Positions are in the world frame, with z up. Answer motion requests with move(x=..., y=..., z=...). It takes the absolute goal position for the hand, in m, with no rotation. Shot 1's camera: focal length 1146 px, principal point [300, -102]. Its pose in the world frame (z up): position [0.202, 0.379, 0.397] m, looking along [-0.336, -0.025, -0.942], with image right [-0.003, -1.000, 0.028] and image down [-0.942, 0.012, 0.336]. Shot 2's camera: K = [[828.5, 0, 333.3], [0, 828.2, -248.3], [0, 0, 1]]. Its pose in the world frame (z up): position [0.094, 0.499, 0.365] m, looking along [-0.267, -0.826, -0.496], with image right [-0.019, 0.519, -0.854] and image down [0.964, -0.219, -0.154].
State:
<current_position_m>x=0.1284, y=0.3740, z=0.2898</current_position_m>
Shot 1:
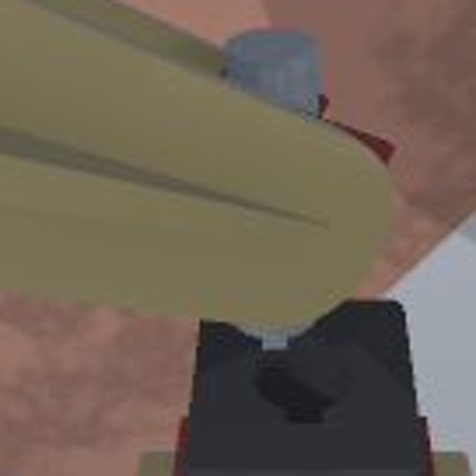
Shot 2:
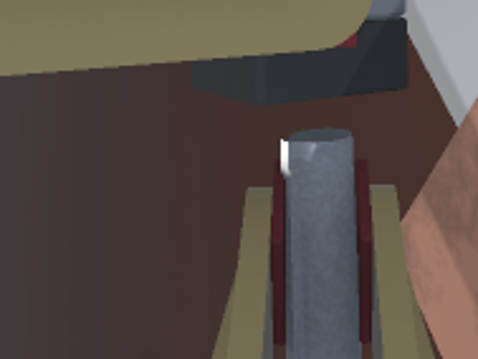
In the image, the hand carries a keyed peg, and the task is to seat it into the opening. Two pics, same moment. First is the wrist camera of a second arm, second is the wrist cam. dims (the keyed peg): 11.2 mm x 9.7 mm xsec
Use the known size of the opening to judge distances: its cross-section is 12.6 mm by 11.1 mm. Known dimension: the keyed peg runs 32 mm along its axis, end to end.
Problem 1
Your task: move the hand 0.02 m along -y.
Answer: move(x=0.1284, y=0.3540, z=0.2898)
